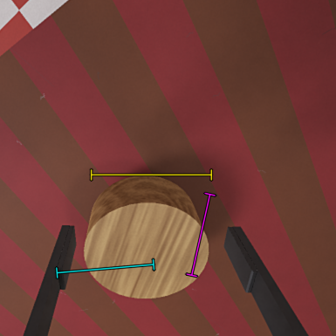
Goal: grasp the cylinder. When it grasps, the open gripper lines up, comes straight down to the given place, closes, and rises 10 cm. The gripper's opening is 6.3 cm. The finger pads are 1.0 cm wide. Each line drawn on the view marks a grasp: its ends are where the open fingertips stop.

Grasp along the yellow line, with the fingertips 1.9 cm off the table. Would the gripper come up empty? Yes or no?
Yes
